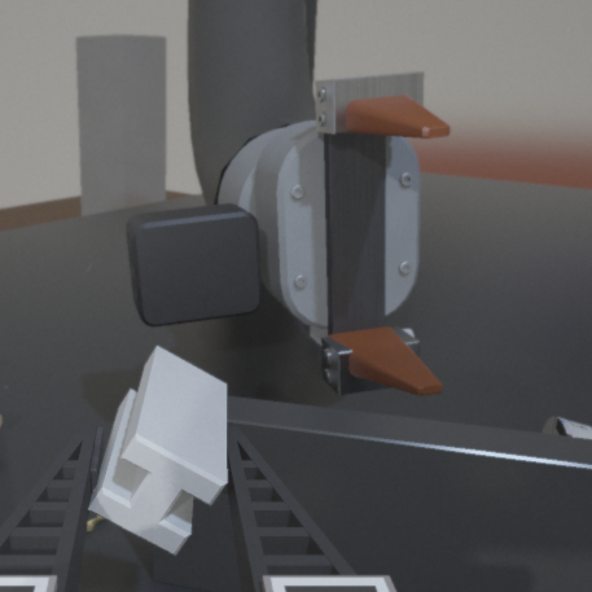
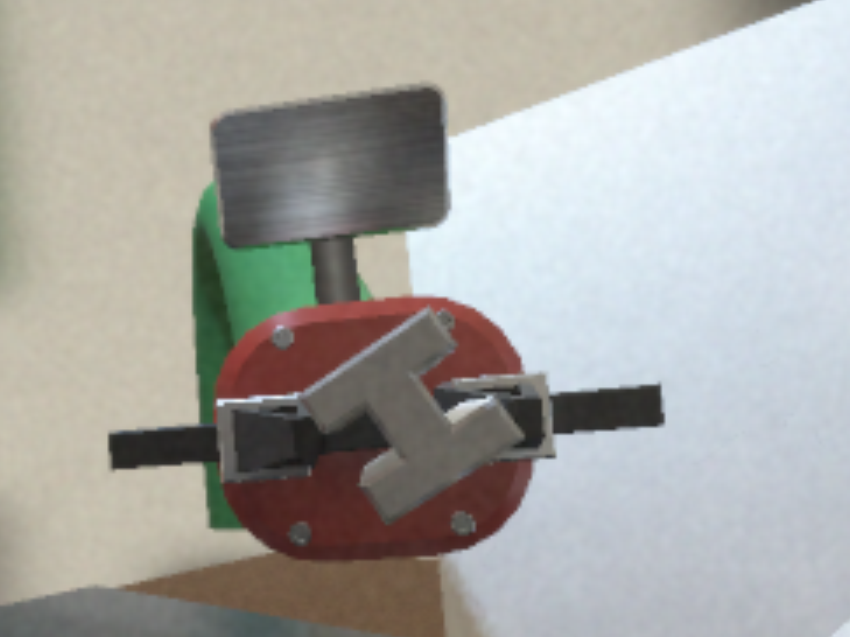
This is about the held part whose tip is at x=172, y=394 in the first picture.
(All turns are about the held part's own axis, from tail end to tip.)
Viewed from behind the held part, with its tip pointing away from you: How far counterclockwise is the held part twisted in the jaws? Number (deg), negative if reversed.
-29
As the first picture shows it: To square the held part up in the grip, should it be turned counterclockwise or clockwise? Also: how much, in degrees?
Counterclockwise, 29°
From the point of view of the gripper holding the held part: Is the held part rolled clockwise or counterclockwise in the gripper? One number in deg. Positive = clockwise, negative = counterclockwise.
29
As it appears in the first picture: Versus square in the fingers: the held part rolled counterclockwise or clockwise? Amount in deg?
Clockwise, 29°
